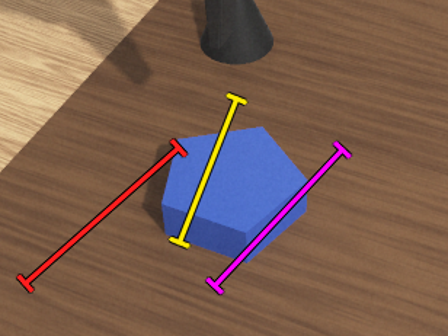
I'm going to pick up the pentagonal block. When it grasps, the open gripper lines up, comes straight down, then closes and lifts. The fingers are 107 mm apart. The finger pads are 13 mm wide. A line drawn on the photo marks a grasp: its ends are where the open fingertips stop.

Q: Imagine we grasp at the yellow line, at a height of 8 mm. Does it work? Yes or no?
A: Yes
